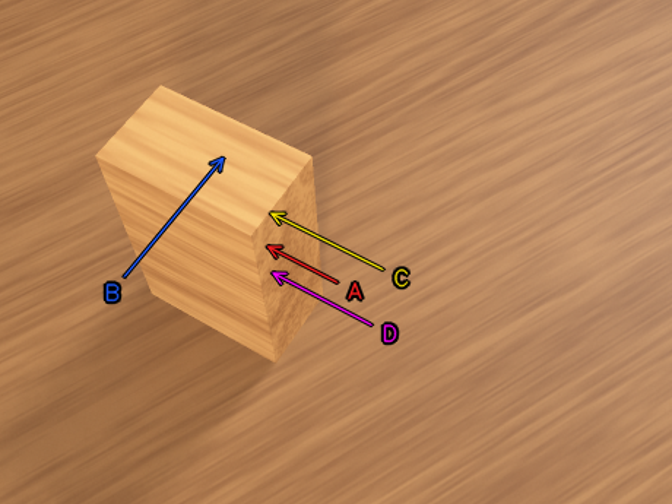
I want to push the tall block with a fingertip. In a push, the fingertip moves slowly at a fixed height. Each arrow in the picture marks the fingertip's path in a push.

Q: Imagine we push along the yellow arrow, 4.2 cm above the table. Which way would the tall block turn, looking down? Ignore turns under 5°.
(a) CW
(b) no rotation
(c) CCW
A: c
